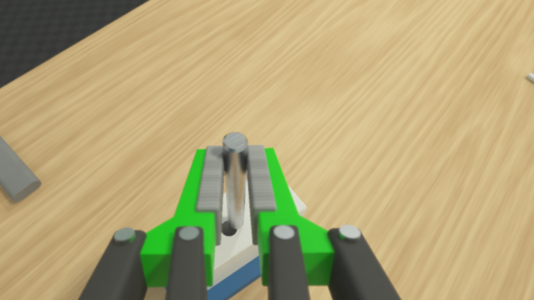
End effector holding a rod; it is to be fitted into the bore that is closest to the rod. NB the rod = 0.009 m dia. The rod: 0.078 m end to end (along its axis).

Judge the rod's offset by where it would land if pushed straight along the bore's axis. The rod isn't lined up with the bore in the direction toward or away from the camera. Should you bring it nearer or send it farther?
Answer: Nearer

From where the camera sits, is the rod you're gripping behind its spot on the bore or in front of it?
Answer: Behind

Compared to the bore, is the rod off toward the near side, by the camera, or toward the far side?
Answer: Toward the far side, 3 mm.

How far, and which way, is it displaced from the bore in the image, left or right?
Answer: 4 mm right
